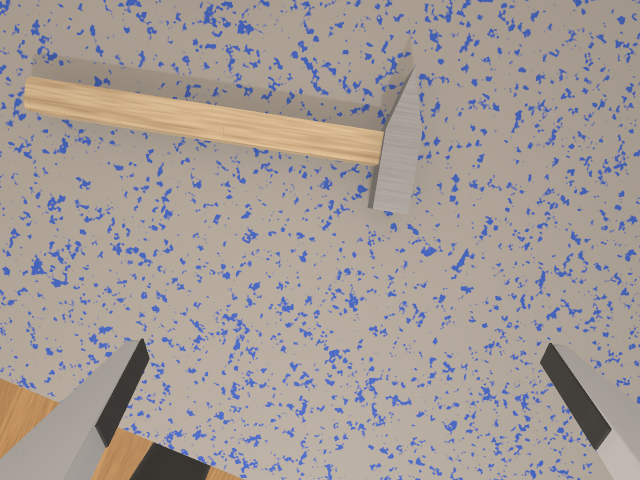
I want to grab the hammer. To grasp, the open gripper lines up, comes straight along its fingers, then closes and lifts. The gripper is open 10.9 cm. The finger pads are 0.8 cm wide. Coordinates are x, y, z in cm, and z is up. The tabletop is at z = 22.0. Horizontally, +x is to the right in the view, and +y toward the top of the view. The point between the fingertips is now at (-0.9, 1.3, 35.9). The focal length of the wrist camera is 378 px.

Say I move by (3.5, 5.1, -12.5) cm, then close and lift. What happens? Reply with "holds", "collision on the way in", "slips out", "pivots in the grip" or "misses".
holds

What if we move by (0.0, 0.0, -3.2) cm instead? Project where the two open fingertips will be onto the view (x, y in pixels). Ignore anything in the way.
(186, 312) and (490, 315)

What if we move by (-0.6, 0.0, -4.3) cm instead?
(180, 303) and (462, 307)

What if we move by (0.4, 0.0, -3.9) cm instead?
(202, 306) and (491, 309)
